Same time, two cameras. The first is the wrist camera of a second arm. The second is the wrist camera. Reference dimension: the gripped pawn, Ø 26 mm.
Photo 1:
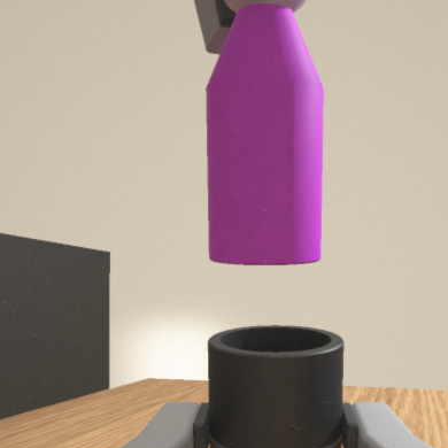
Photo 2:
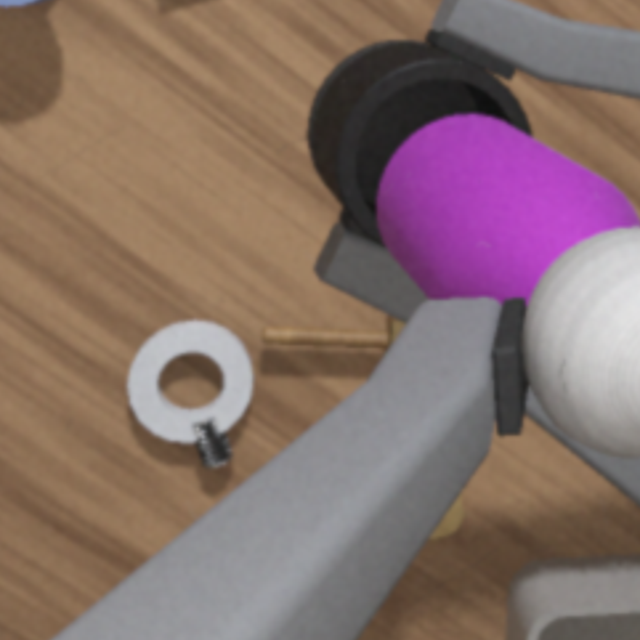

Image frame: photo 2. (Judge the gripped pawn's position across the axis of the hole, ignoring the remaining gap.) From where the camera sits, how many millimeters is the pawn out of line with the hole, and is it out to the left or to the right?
1.1 mm, to the left
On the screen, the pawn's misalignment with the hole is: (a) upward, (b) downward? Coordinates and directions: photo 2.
(b) downward
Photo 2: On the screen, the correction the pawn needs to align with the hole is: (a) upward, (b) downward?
(a) upward
